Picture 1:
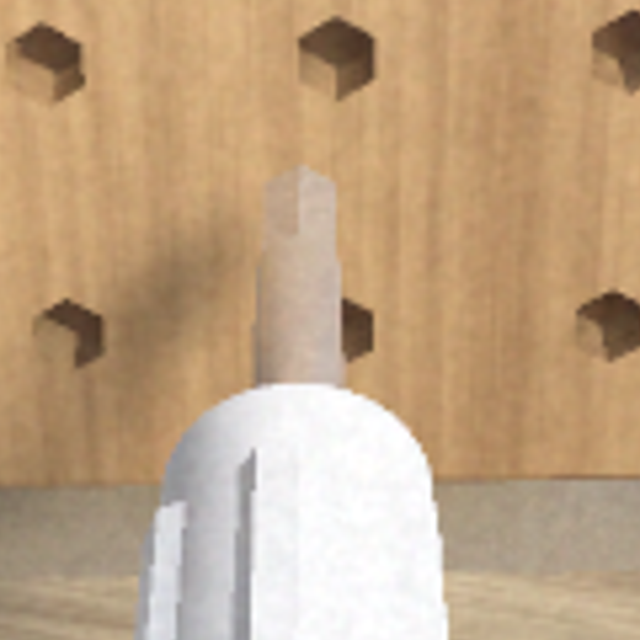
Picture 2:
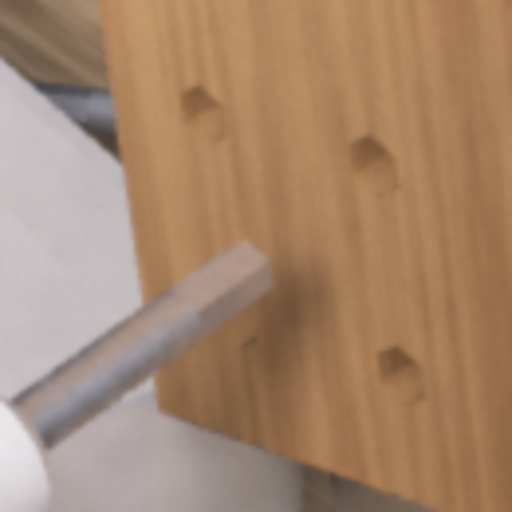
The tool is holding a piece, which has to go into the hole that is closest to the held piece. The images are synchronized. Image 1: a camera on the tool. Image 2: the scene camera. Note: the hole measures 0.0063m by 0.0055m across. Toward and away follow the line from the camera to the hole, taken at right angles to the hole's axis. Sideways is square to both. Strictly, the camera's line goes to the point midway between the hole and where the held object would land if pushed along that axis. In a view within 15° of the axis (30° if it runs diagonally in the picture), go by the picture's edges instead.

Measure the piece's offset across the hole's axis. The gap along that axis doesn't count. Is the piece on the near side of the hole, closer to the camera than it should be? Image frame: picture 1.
No
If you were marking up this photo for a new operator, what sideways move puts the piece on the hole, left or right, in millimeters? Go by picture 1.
Right, 2.5 mm
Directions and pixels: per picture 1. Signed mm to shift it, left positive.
-2.5 mm
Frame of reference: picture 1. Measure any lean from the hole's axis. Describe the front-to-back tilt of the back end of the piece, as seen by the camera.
Leaning away from the camera
